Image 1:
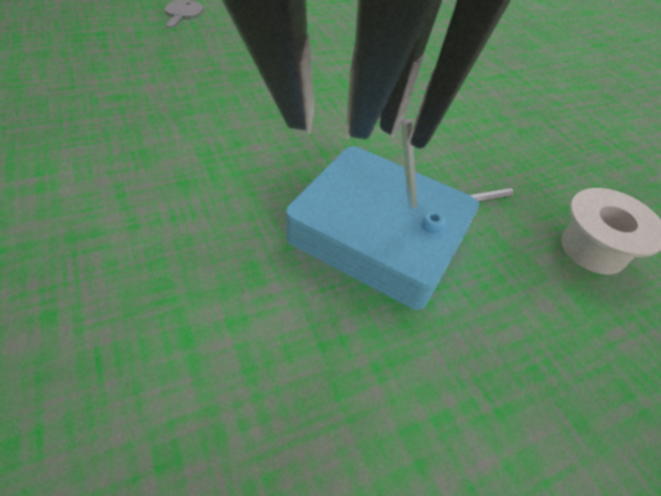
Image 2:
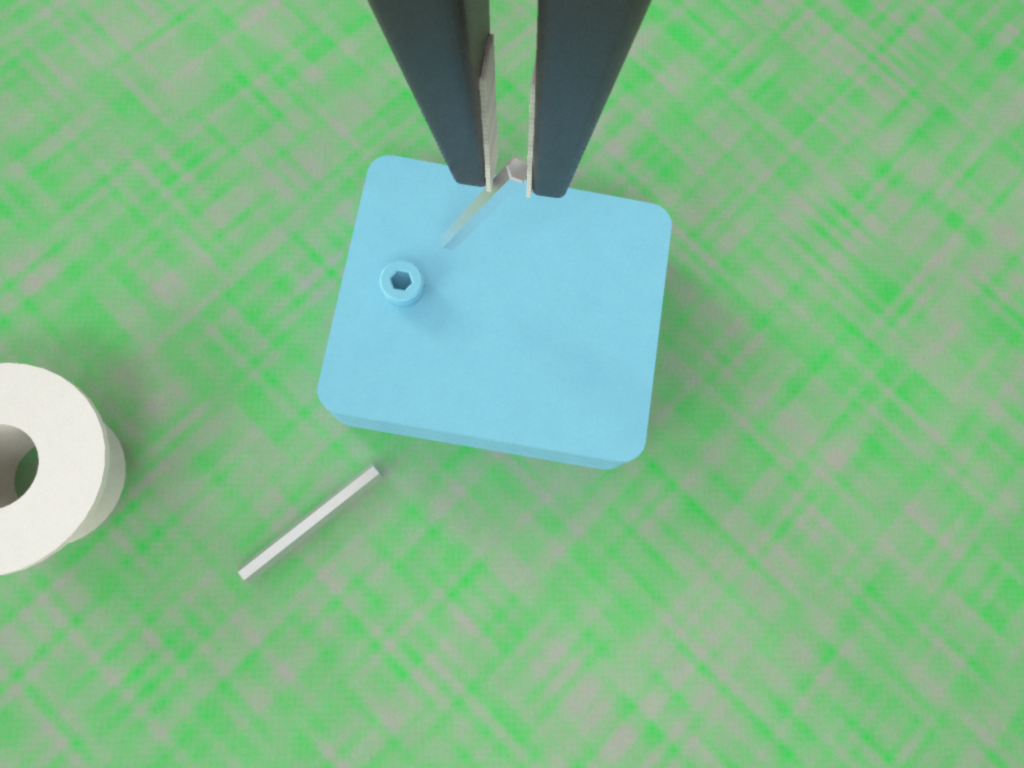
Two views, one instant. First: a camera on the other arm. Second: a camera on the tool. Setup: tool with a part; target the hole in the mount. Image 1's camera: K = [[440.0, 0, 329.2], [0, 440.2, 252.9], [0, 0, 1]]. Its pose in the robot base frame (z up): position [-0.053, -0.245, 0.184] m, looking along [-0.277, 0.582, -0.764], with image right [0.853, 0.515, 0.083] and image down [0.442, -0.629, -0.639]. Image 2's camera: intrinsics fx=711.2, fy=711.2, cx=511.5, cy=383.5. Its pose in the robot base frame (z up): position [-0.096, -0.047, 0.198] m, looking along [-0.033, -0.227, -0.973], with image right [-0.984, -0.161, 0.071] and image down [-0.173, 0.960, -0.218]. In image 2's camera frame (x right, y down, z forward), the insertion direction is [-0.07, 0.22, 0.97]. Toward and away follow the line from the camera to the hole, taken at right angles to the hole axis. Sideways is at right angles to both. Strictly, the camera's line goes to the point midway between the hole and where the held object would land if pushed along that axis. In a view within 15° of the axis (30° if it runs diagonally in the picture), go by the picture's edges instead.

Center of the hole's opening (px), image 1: [434, 217]
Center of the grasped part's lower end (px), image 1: [412, 206]
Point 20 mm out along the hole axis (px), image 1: [448, 182]
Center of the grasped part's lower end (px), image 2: [449, 240]
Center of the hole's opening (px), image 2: [401, 280]
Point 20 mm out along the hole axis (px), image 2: [392, 241]
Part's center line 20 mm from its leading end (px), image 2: [481, 207]
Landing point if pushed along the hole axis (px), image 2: [449, 254]
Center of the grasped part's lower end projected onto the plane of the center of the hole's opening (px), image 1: [408, 218]

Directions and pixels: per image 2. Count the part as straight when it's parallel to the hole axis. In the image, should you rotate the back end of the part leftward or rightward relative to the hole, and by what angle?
Leftward, 17°

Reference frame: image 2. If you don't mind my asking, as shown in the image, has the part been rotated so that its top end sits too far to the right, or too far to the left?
Its top end sits 17° too far to the right.

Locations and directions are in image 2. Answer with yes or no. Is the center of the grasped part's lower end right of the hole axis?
Yes

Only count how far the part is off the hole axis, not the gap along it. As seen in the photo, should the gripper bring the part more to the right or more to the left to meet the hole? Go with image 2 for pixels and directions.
It should bring it more to the left.

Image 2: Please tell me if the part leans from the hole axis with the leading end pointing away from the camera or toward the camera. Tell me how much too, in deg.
Away, 8 degrees

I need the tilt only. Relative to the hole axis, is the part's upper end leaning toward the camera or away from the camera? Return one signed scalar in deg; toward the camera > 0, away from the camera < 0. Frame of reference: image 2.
8

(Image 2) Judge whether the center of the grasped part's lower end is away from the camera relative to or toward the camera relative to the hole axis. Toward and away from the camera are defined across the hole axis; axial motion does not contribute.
Away

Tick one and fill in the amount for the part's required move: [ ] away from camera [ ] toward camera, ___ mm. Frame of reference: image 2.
Toward camera, 4.6 mm
